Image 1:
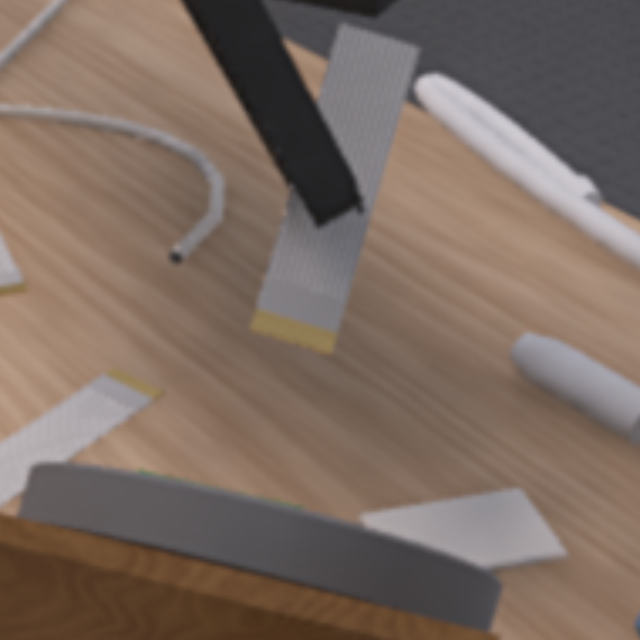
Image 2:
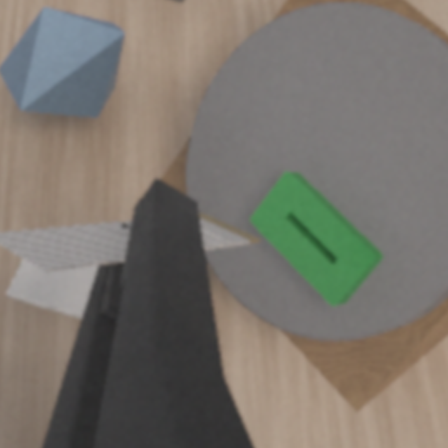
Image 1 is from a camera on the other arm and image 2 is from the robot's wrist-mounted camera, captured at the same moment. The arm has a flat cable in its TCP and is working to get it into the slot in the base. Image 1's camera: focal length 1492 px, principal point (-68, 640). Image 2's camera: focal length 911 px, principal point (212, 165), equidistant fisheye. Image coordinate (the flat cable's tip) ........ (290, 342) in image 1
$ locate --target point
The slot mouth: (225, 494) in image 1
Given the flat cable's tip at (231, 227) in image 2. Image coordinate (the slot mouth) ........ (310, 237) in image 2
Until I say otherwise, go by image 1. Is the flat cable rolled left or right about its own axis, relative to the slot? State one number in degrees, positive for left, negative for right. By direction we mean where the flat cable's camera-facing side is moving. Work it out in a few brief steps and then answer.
Across its tip, its midline runs from (250, 329) to (330, 354)
Matched to the slot, that would run from (249, 334) to (332, 349)
So it's rolled about 21° right
Answer: -21

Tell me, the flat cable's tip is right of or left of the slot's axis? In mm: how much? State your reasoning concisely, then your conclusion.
Tip at (290, 342), slot at (225, 494)
Gap along the axis ≈ 29.1 mm
Pushed straight in, it lands at (247, 499)
Its miss has a component of 22.7 px right
Scale that way ≈ 5.62 px/mm
Offset = 22.7 / 5.62 = 4.0 mm
Answer: Right, 4.0 mm

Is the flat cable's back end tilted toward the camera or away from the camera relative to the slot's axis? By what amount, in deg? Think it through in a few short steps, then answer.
Tip at (290, 342)
50 mm back along its center line: (366, 79)
If it were straight, that would be at (365, 69)
The difference has a component of 9.1 px away from the camera
At about 2.22 px/mm, that's 9.1 / 2.22 = 4.1 mm
Its back end leans asin(4.1 / 50) = 5° that way, so its tip points toward the camera
Answer: Away, 5°

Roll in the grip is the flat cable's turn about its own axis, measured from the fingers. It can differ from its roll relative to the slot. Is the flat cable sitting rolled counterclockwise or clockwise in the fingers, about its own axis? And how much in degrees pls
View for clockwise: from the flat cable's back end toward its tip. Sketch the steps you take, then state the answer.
Across its tip, its midline runs from (250, 329) to (330, 354)
Square in the fingers, that would run from (249, 334) to (332, 349)
So it's rolled about 21° counterclockwise
Answer: Counterclockwise, 21°

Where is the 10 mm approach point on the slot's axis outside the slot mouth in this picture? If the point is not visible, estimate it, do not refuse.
(239, 440)

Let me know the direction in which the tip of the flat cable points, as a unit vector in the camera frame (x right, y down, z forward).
[-0.29, 0.96, -0.04]

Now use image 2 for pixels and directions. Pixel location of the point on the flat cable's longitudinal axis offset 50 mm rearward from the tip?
(53, 248)

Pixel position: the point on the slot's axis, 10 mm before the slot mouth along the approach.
(289, 238)

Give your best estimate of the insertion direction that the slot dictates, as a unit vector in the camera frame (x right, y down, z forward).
[0.55, 0.05, 0.83]

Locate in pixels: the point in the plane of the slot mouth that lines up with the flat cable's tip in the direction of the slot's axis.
(298, 226)

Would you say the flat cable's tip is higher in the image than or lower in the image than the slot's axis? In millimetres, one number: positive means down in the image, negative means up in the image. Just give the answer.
-2.8
